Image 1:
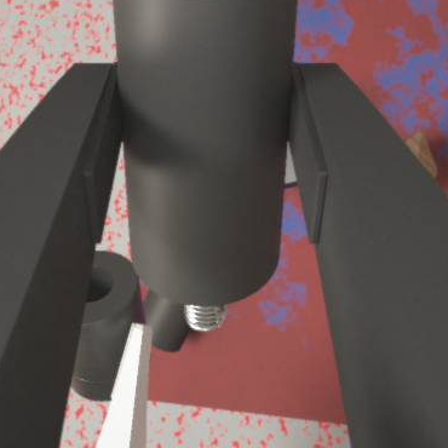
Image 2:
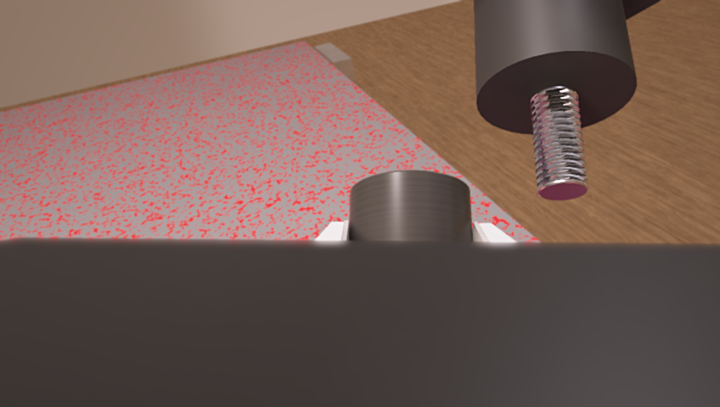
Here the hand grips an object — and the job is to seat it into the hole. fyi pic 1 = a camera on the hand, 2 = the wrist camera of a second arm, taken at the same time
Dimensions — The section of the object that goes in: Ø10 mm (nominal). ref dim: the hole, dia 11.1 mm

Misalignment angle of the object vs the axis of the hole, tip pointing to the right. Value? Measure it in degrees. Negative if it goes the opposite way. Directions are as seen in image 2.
-1

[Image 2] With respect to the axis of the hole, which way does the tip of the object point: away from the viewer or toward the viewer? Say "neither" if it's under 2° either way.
Toward

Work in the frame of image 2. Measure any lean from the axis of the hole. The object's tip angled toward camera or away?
toward

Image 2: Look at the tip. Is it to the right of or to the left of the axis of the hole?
Right

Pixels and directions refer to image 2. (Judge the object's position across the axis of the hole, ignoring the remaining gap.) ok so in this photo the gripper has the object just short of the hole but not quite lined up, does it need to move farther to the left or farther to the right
farther to the left
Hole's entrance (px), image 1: [91, 284]
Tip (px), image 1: [205, 315]
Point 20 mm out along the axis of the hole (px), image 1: [79, 227]
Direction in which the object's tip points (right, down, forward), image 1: [0.00, 0.86, 0.51]
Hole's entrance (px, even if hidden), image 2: [409, 192]
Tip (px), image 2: [563, 192]
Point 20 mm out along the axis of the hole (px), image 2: [407, 104]
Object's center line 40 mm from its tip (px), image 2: [546, 31]
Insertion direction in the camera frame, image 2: [-0.01, 0.94, -0.34]
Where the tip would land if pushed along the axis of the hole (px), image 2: [563, 194]
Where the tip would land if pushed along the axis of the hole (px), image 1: [205, 316]
